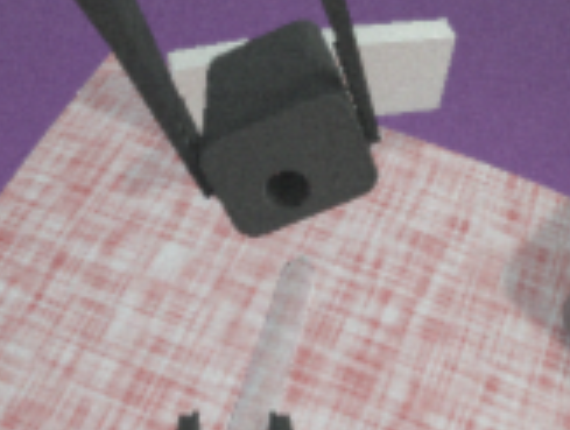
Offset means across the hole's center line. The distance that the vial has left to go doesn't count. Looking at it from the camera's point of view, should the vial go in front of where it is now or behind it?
front

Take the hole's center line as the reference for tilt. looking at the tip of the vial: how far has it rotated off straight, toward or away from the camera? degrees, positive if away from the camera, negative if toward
+2°

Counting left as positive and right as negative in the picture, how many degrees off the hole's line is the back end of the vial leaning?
13°

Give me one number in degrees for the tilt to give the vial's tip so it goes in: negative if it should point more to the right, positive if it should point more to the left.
+13°

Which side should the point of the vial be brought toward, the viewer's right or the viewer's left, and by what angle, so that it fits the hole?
The viewer's left, 13°

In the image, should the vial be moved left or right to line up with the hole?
Left
